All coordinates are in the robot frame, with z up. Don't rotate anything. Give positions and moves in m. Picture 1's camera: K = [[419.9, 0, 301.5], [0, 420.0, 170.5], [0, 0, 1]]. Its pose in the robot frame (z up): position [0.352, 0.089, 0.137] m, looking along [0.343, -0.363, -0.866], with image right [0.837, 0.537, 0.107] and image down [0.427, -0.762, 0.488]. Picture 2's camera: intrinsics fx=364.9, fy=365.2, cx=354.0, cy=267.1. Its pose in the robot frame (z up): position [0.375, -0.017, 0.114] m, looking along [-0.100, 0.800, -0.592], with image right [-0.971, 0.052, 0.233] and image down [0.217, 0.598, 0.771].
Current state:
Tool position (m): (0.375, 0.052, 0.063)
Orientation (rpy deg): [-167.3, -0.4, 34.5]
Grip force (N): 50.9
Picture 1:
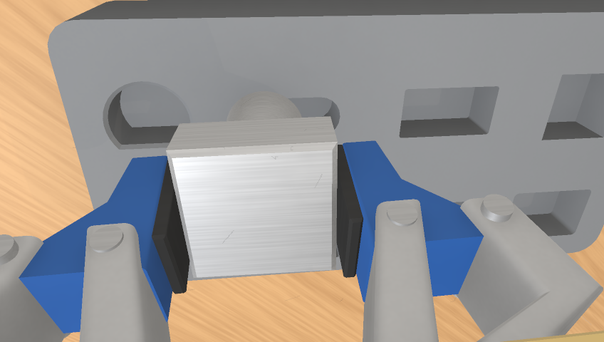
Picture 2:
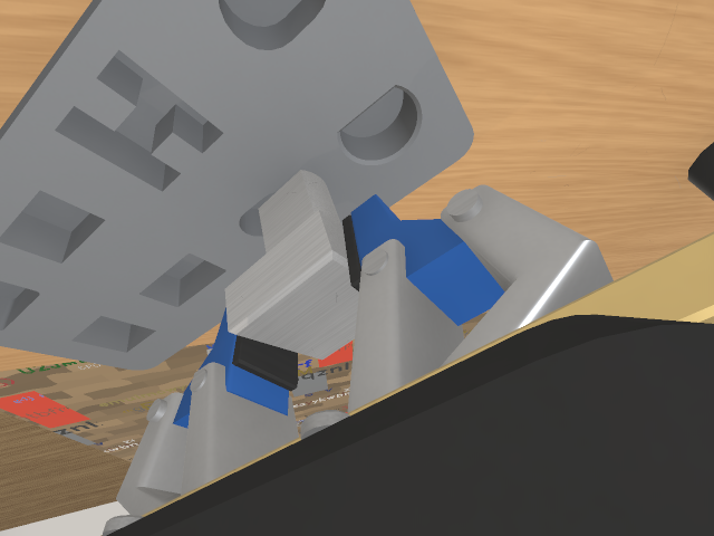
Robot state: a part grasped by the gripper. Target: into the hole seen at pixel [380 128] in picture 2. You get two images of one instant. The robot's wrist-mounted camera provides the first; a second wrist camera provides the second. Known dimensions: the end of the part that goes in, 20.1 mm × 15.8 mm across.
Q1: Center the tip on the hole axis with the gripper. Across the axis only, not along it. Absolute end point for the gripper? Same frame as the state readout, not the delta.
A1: (0.349, 0.037, 0.063)

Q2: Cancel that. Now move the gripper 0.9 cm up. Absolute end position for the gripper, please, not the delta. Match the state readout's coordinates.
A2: (0.375, 0.052, 0.072)
